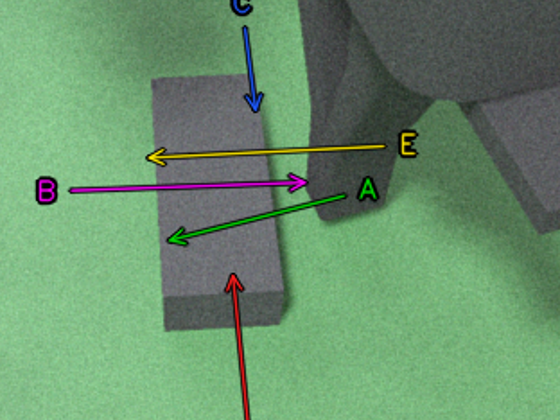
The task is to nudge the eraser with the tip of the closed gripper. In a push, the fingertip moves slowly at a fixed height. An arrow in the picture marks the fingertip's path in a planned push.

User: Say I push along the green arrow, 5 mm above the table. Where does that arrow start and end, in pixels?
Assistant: From [344, 195] to [170, 240]

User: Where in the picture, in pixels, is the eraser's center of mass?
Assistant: [212, 195]

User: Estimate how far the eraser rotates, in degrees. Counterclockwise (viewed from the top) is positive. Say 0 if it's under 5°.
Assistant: -34
